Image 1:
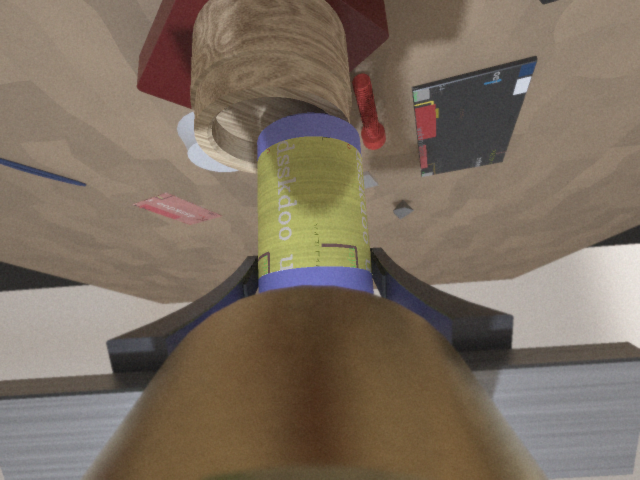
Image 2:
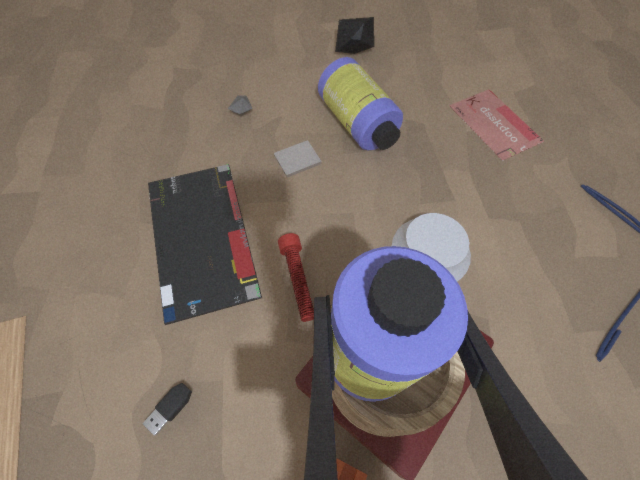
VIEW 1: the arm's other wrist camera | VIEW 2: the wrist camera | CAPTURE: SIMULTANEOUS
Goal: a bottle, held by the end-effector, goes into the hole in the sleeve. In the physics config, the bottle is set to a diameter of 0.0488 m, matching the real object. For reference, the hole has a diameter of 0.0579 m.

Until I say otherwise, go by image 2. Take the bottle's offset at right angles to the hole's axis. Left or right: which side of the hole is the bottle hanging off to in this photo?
left

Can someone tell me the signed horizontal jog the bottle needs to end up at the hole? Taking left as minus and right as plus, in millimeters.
+16 mm

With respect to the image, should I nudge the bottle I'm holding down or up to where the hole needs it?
down

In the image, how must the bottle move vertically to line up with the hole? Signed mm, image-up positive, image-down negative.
-1 mm

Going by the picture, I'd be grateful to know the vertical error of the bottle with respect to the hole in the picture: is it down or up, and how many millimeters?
Up, 1 mm
